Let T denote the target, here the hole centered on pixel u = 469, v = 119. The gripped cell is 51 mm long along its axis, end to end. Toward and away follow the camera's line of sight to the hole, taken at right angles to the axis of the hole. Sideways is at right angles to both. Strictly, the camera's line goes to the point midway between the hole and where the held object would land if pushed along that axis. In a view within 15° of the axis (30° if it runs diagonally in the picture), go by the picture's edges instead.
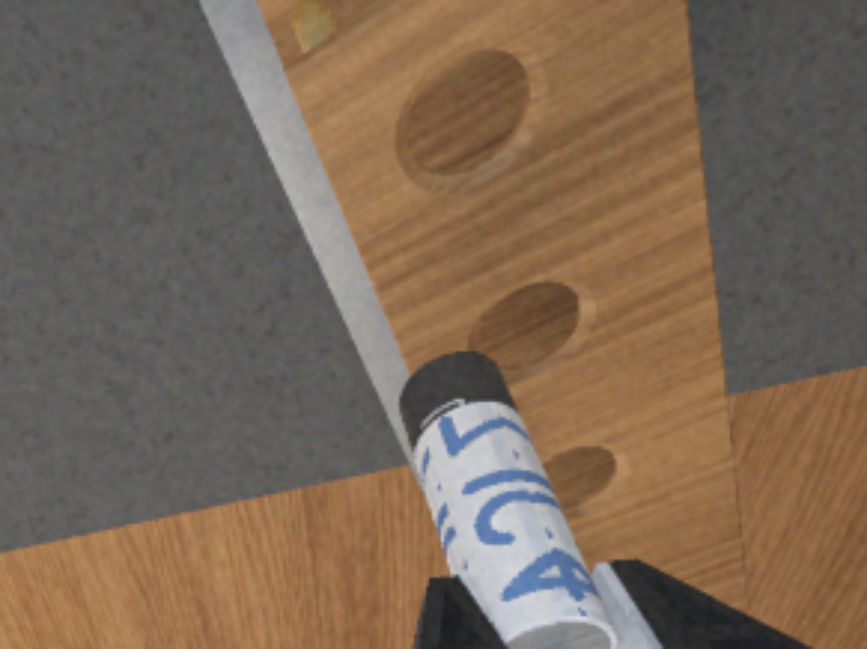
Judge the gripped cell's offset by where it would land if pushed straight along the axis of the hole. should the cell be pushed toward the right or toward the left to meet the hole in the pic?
toward the right

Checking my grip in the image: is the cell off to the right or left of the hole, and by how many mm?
Left, 16.7 mm

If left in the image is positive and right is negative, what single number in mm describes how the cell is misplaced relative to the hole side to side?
+16.7 mm

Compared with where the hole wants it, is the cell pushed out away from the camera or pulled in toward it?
Pushed out

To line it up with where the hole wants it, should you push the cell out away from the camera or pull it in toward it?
Pull in

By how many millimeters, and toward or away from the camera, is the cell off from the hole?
27.9 mm away from the camera.
